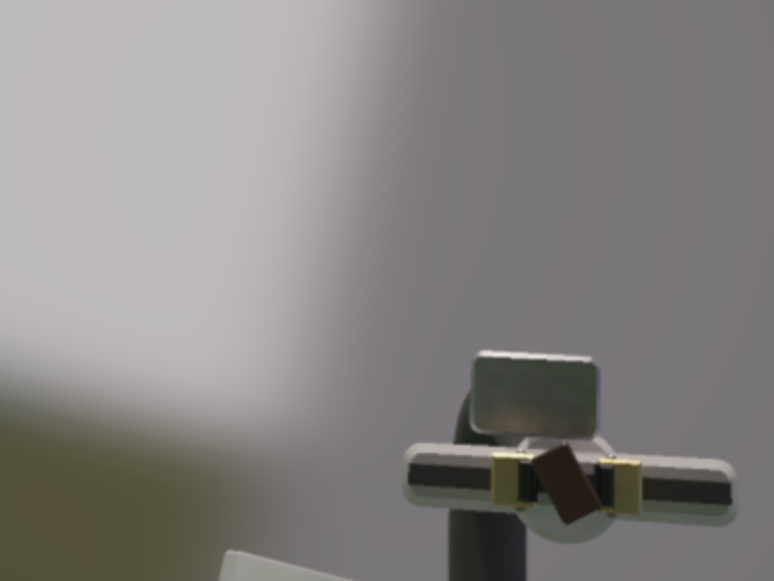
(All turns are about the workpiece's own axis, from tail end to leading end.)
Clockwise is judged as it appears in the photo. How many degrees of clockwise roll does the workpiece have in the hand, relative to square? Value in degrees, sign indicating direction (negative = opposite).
-29.4
